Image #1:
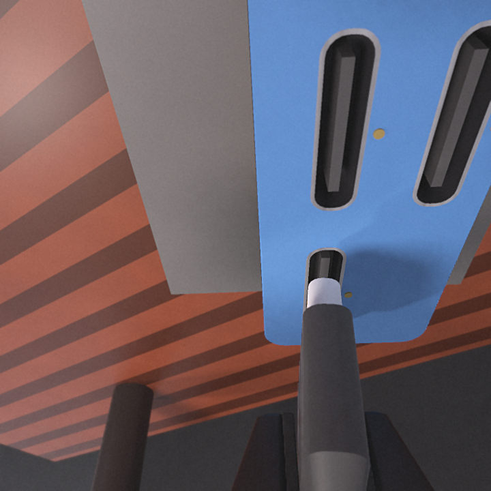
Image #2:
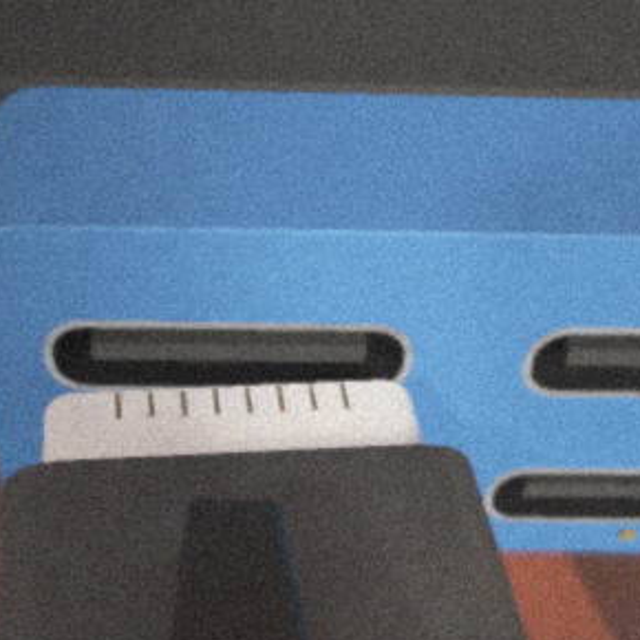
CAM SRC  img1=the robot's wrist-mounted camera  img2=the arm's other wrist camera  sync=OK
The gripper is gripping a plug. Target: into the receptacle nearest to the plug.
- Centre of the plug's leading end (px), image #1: (320, 325)
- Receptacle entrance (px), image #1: (322, 295)
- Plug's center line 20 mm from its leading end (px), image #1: (323, 401)
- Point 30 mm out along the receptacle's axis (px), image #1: (339, 409)
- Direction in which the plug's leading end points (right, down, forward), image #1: [0.10, -0.66, 0.75]
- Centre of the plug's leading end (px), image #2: (229, 414)
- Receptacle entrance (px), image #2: (229, 358)
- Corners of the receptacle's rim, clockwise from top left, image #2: (49, 326), (408, 331), (398, 389), (57, 385)
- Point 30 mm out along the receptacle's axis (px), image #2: (231, 613)
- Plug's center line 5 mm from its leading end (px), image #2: (234, 451)
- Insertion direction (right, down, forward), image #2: [-0.02, -0.79, 0.62]
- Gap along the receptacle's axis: 9 mm
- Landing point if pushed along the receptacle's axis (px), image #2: (229, 346)
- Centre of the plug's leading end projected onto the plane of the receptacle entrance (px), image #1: (315, 295)
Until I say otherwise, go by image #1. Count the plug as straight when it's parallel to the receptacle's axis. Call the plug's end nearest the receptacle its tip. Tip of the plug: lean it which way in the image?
Left
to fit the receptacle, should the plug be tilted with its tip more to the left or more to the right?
left
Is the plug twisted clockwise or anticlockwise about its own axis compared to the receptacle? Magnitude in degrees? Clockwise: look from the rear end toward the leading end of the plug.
Clockwise, 0.3°
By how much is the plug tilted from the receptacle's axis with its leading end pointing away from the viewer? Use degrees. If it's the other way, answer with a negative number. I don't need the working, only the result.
+5.5
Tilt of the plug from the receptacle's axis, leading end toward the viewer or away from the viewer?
Away
